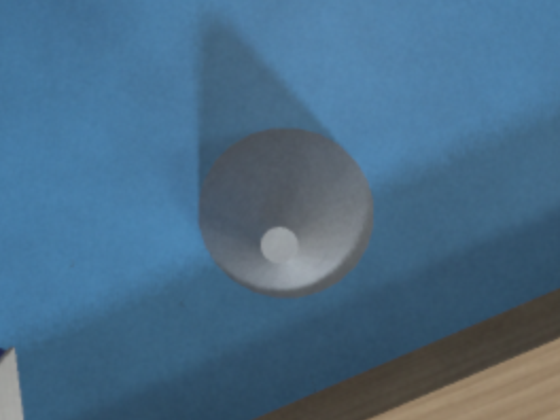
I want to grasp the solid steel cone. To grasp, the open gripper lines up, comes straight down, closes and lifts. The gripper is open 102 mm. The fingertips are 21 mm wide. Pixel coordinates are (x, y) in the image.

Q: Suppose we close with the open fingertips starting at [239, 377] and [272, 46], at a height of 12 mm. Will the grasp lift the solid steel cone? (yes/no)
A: no
